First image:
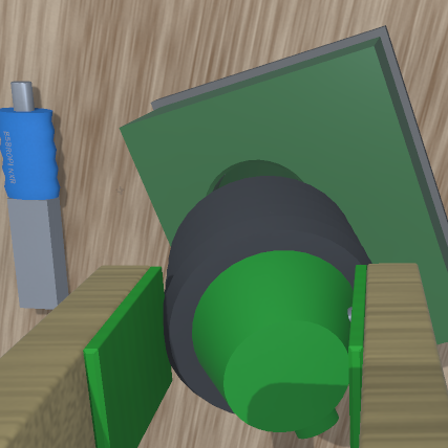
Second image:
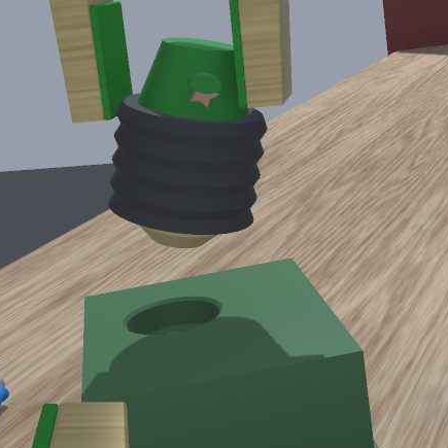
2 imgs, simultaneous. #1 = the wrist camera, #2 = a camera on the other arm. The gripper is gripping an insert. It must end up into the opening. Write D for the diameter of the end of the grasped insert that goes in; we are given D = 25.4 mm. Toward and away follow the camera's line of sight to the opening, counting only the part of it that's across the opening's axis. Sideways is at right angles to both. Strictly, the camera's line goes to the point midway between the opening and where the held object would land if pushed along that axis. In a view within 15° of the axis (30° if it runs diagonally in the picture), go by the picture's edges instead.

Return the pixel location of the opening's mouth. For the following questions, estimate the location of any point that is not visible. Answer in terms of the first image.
(260, 214)
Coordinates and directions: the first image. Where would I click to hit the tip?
(263, 250)
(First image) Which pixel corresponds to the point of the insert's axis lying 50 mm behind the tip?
(286, 367)
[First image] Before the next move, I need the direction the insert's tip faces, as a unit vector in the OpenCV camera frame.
[-0.26, -0.27, 0.93]
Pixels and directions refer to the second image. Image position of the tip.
(177, 238)
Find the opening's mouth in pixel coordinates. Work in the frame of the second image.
(172, 314)
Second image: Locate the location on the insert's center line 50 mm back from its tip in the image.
(199, 55)
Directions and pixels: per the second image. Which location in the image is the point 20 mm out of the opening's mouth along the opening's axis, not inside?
(160, 248)
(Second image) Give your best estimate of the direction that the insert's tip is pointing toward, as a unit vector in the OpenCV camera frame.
[-0.11, 0.92, 0.37]
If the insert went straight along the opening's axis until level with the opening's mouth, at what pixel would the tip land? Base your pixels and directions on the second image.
(190, 314)
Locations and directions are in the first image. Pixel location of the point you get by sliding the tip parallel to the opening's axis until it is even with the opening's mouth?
(281, 217)
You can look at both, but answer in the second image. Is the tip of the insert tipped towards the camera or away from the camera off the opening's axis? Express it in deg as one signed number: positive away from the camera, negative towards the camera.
5.0
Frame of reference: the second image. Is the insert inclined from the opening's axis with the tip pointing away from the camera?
yes
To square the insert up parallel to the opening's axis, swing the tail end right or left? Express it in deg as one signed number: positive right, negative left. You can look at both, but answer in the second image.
-15.7
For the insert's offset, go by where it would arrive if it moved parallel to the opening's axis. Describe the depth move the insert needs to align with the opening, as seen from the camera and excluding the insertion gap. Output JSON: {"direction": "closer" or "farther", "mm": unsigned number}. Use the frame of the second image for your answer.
{"direction": "farther", "mm": 2.3}
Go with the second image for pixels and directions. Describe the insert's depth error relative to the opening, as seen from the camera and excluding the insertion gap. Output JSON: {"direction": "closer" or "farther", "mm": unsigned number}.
{"direction": "closer", "mm": 2.3}
